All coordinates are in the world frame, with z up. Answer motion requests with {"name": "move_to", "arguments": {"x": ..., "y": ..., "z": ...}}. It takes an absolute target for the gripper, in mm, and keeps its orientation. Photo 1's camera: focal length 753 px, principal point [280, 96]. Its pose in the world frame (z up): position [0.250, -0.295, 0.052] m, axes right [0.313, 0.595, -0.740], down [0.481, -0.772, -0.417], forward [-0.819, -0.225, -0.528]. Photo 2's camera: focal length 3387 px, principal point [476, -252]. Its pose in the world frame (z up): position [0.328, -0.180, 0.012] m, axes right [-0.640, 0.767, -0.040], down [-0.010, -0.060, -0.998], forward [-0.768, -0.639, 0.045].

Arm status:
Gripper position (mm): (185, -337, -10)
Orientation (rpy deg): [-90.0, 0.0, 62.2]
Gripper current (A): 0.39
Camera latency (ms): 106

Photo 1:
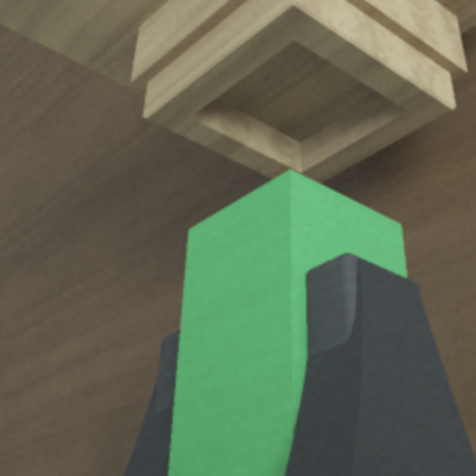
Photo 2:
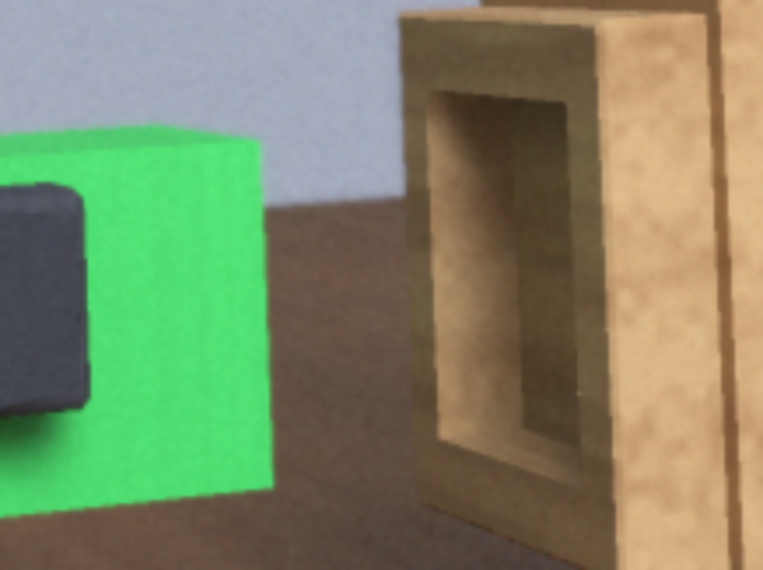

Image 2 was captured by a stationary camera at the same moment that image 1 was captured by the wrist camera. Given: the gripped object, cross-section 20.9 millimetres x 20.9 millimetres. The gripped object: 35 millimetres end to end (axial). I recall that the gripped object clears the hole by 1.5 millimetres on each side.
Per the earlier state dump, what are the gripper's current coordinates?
(185, -337, -10)
